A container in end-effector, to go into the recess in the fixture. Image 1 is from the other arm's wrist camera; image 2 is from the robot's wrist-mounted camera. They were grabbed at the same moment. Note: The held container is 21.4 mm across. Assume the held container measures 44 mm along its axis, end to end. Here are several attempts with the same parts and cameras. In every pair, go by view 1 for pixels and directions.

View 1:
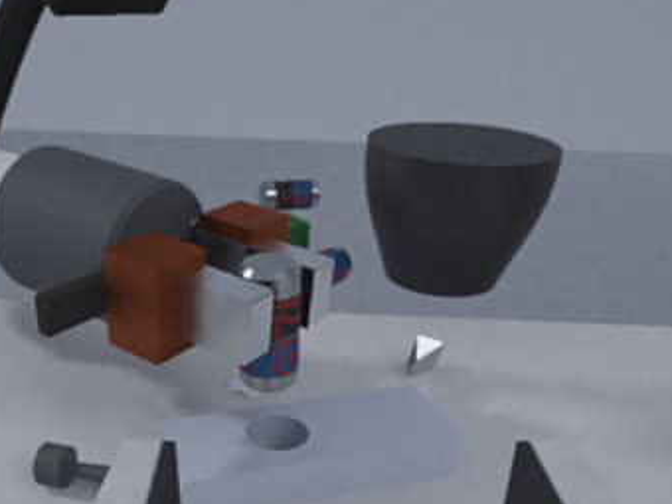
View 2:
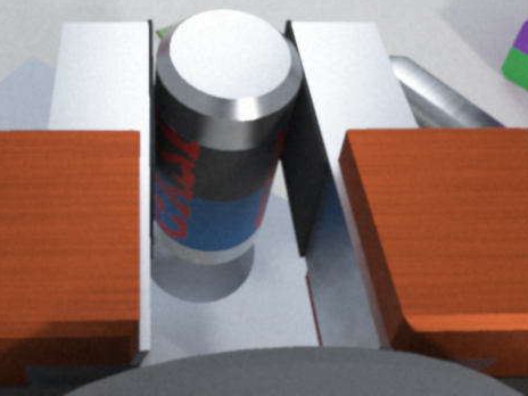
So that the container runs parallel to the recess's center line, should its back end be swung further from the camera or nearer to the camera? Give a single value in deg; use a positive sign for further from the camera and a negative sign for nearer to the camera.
0.4
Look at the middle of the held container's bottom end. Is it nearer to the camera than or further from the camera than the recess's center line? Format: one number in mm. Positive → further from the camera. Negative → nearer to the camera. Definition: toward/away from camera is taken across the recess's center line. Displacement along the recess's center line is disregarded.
3.1

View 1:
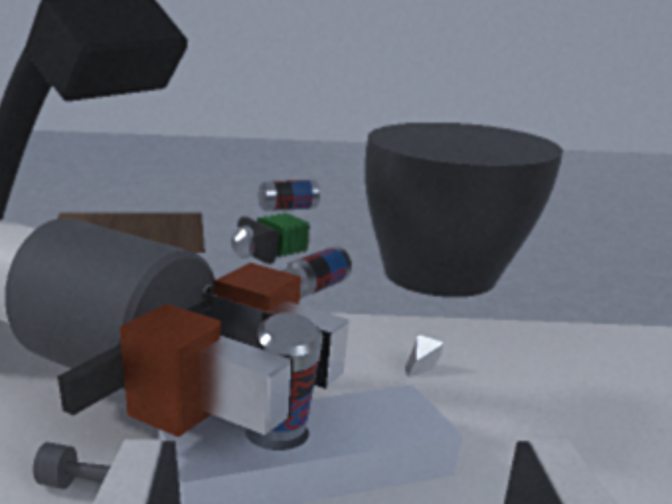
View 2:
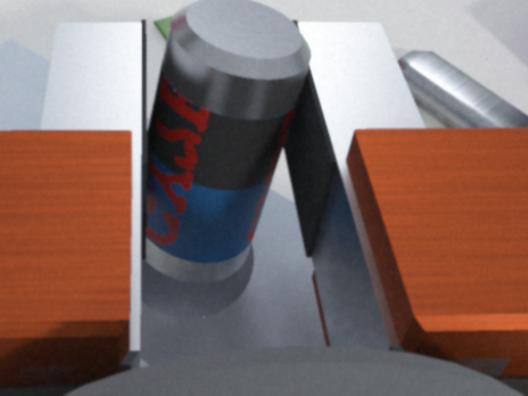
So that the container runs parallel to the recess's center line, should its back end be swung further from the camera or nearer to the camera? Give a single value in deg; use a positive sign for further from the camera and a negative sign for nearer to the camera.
12.9
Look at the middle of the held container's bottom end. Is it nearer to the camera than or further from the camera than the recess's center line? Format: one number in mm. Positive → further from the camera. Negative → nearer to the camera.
0.0
